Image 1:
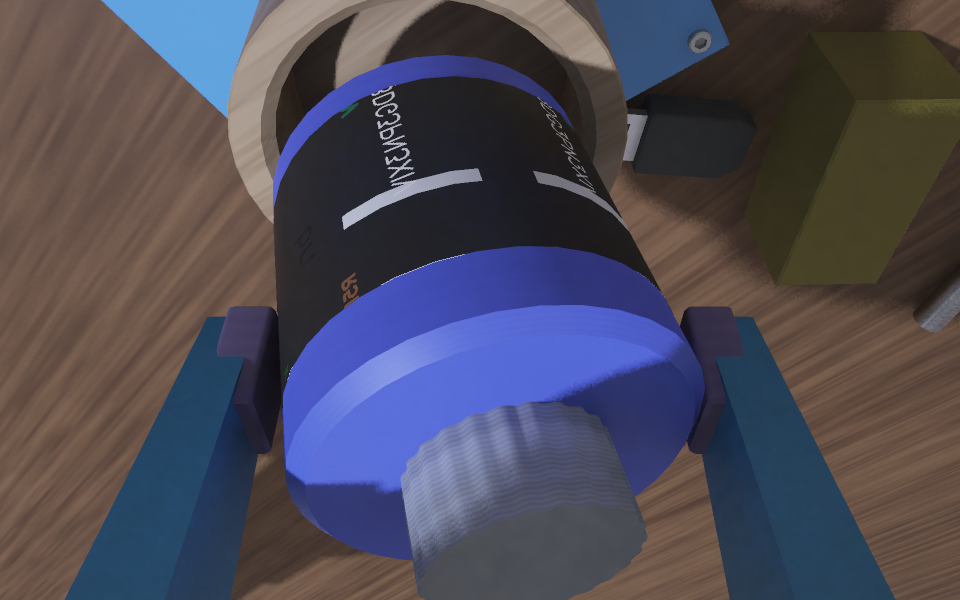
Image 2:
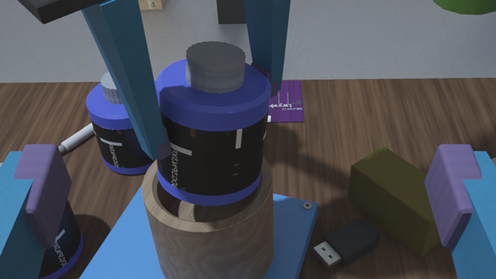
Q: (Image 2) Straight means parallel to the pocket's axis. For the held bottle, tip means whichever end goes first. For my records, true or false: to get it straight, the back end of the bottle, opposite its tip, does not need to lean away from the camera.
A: True
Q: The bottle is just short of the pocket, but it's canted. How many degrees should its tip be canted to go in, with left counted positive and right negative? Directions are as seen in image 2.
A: -8°
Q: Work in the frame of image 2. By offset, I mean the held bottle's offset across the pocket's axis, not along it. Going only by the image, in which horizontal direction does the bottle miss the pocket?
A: Rightward
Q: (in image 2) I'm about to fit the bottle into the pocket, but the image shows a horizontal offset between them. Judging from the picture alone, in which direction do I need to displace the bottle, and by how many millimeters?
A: Left, 1.2 mm.
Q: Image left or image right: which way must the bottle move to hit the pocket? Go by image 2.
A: Image left
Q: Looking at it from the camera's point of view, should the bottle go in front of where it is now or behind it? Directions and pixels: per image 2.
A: behind
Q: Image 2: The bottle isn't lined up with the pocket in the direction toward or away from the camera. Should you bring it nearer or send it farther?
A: Farther
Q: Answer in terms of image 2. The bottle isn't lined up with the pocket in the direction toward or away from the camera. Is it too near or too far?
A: Too near
